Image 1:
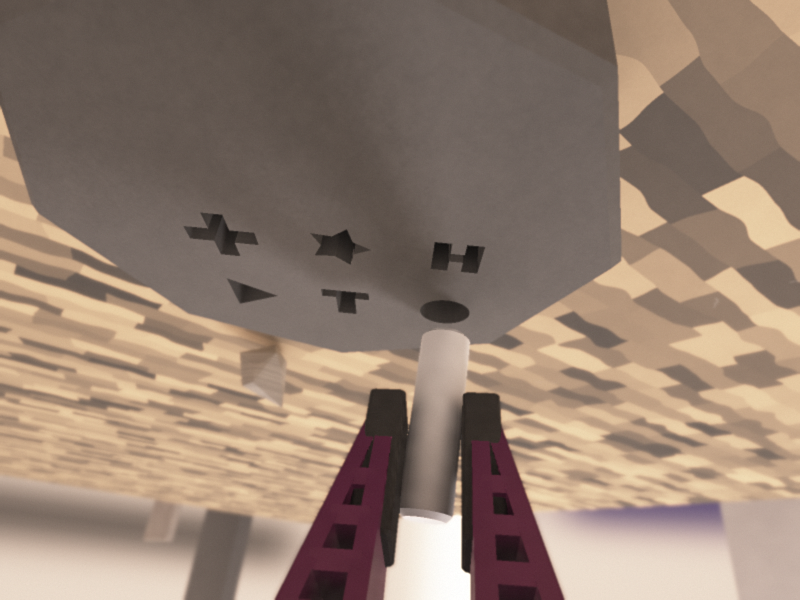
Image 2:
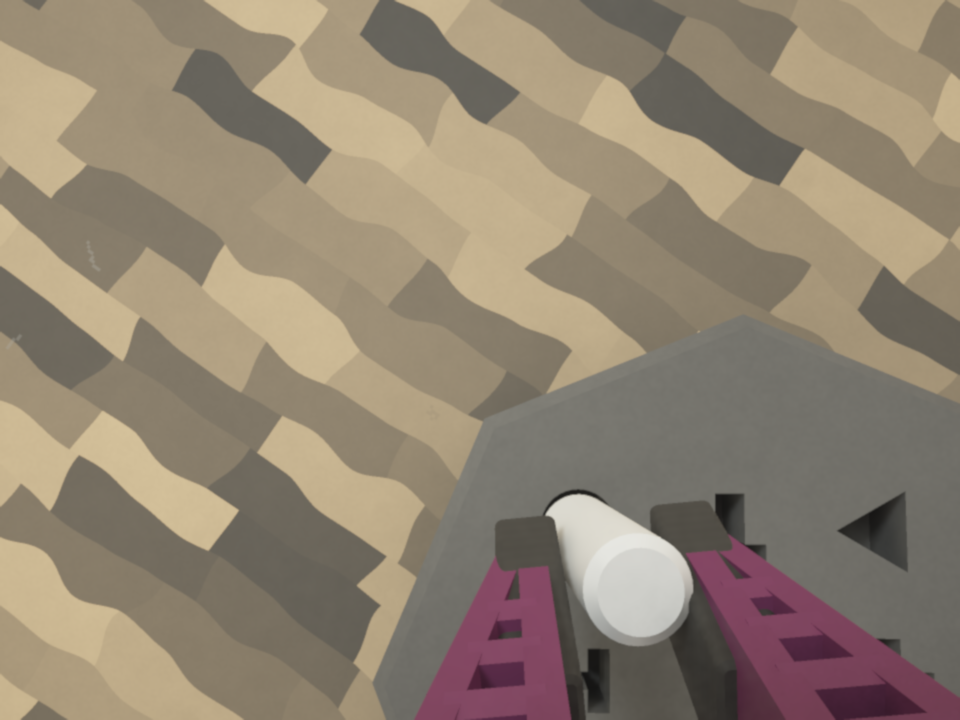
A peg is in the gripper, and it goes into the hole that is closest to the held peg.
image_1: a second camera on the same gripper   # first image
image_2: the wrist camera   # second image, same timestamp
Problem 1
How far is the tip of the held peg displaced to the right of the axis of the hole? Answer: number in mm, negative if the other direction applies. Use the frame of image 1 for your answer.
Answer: +1
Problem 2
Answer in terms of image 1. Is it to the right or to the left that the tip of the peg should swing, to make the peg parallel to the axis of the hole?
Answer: Left
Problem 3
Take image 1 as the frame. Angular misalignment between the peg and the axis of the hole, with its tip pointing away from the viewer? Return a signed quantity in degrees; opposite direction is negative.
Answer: +1
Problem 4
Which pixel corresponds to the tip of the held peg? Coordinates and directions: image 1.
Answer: [446, 336]
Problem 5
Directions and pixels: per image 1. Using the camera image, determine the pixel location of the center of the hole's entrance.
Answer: [444, 312]
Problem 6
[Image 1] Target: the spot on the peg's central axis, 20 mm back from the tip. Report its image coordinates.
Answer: [434, 437]
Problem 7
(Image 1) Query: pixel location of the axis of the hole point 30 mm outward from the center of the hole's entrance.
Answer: [435, 467]
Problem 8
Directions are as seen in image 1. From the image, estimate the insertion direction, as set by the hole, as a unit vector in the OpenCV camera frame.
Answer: [0.09, -0.87, 0.48]
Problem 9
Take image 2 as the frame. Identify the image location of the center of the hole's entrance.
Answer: [578, 527]
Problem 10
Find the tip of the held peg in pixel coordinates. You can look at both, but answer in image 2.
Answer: [577, 531]
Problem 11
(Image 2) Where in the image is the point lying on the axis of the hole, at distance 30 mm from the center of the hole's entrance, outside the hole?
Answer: [610, 569]
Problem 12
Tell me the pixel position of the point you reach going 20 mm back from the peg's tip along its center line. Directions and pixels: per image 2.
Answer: [608, 561]
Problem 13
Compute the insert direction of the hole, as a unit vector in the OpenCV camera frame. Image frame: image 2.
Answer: [0.02, 0.08, 1.00]
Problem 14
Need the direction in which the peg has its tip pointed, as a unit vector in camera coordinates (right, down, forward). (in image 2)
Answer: [-0.03, 0.07, 1.00]
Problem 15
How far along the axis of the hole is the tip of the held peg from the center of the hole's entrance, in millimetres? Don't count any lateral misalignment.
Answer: 5 mm
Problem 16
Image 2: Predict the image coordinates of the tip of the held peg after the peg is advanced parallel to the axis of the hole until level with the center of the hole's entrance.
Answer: [573, 526]
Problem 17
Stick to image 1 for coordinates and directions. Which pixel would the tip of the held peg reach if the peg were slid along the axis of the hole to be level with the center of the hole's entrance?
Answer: [447, 312]
